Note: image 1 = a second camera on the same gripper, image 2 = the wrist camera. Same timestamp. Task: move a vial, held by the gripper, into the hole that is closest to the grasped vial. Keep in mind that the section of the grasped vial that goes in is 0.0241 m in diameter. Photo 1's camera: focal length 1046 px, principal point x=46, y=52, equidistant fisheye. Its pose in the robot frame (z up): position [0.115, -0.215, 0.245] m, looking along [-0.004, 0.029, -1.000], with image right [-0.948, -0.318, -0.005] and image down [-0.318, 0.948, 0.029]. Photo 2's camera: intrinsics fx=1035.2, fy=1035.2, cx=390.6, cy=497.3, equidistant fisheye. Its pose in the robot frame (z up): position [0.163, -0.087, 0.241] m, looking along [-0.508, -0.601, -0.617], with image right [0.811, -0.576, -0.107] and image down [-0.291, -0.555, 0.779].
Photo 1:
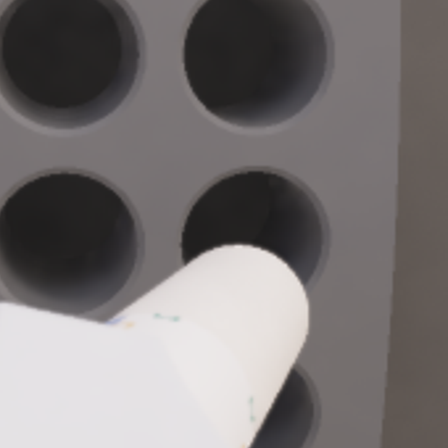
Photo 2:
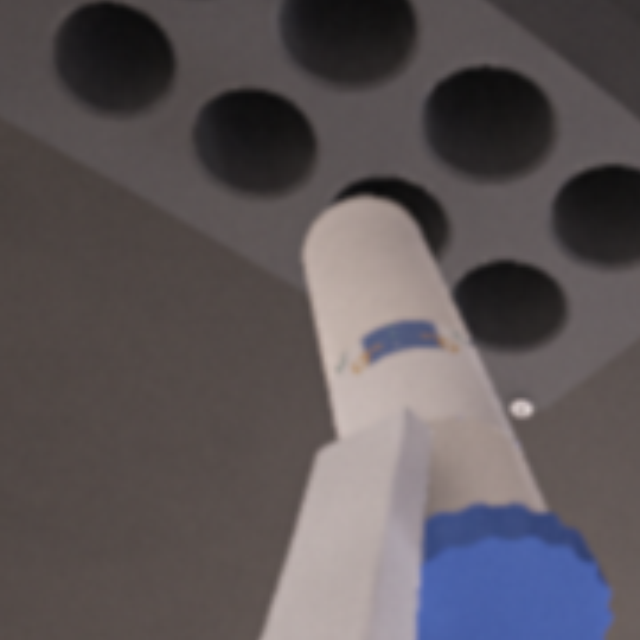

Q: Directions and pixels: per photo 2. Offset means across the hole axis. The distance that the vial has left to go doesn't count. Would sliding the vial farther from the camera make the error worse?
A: No
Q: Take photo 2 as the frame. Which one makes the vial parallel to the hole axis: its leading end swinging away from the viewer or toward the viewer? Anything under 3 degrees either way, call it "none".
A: toward
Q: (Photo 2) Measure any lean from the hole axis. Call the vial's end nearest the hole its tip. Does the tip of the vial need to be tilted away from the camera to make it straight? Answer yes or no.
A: no
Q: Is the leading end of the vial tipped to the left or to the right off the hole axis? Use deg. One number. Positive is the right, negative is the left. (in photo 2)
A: -12
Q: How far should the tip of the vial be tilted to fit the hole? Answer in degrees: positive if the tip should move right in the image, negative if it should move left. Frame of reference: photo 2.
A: +12°
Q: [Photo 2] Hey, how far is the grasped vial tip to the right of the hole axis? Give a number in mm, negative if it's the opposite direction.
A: -3.9
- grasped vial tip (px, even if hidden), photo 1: x=238, y=314
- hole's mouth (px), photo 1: x=254, y=244
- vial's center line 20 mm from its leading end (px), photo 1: x=214, y=342
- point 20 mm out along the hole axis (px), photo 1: x=276, y=268
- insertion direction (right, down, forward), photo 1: [0.00, -0.03, 1.00]
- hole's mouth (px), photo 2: x=386, y=228
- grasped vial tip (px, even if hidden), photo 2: x=363, y=251
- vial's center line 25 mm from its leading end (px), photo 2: x=380, y=304
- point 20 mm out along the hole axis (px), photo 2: x=375, y=285
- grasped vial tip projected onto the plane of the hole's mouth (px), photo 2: x=375, y=193
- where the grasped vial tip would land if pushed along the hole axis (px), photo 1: x=219, y=284
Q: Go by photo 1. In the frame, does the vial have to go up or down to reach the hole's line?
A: It has to go up in the frame.
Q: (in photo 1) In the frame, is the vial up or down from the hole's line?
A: It's down from the line in the frame.
